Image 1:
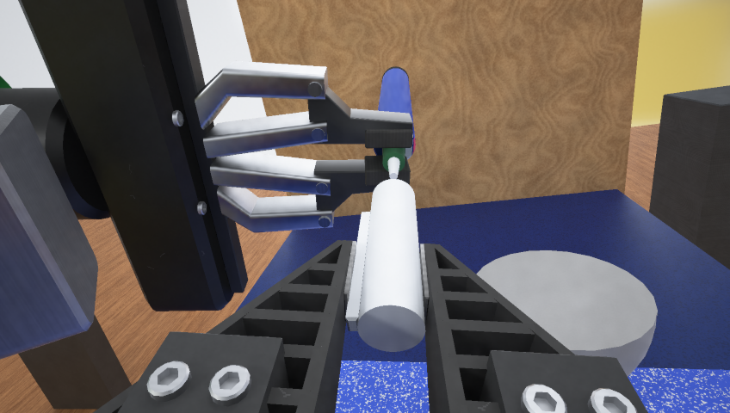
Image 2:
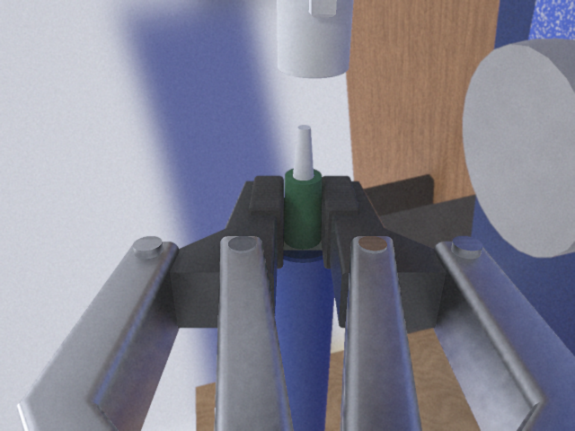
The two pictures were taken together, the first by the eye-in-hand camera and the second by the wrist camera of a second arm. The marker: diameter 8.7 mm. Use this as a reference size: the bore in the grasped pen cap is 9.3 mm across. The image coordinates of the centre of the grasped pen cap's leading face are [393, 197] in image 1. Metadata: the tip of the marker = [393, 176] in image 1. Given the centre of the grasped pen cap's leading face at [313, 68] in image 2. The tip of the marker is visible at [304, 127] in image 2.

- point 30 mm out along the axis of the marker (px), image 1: [392, 228]
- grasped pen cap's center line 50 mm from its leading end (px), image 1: [391, 328]
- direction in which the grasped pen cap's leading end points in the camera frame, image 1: [0.07, -0.52, 0.85]
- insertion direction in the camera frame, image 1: [0.07, -0.52, 0.85]
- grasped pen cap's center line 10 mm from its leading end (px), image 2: [314, 9]
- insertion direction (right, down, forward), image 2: [0.00, 0.84, 0.55]
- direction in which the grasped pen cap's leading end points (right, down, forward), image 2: [0.00, 0.84, 0.55]
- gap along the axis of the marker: 11.3 mm
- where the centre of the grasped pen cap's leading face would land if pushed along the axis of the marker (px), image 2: [311, 127]
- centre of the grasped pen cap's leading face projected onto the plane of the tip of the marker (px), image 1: [393, 180]
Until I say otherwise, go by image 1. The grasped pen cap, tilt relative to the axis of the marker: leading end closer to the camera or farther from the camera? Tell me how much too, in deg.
0°
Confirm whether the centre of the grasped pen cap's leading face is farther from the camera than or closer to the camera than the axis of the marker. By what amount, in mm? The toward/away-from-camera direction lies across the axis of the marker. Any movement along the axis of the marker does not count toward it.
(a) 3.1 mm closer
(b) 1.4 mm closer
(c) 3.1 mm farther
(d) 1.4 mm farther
d
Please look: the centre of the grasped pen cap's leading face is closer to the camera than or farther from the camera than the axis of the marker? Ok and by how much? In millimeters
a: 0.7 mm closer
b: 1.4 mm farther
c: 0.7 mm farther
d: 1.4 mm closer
b
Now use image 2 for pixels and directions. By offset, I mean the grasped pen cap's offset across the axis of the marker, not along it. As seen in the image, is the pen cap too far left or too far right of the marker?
Too far right
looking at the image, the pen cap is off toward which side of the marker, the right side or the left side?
the right side
